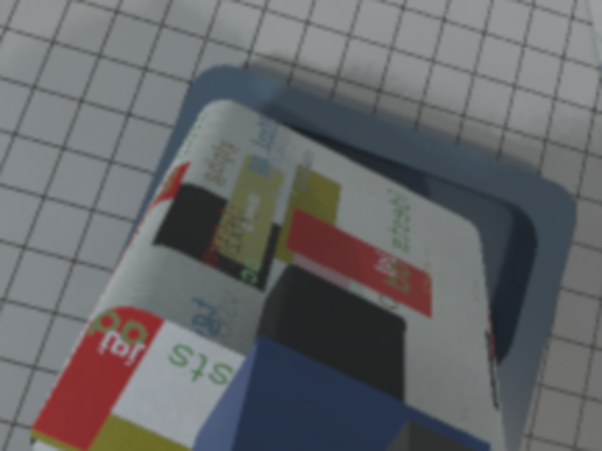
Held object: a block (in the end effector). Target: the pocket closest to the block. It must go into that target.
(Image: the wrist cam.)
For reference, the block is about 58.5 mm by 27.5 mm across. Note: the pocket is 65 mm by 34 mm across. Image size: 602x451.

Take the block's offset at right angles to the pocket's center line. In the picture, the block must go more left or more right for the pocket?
More right

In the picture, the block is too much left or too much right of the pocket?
Too much left

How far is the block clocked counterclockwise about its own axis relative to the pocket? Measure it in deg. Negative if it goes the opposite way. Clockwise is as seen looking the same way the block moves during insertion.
-8.4

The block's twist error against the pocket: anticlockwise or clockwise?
The twist error is clockwise.

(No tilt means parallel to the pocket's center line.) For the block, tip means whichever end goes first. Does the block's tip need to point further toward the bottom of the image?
Yes

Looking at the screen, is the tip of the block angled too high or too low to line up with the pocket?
Too high

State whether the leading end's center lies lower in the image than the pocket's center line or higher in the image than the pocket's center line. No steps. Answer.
Higher

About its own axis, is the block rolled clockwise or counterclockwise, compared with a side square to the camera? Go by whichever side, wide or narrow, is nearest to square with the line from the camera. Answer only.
Clockwise

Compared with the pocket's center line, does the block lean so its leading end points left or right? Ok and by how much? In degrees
9.6 deg right

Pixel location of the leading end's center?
x=319, y=219

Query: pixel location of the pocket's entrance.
x=376, y=246

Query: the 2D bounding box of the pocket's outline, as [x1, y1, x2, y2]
[189, 110, 546, 385]

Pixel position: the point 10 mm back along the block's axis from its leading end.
x=313, y=251

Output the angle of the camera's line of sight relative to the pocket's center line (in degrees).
9.4

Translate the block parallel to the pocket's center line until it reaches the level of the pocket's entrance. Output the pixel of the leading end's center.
x=315, y=217

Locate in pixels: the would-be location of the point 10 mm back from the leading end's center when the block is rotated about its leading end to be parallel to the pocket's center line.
x=324, y=220
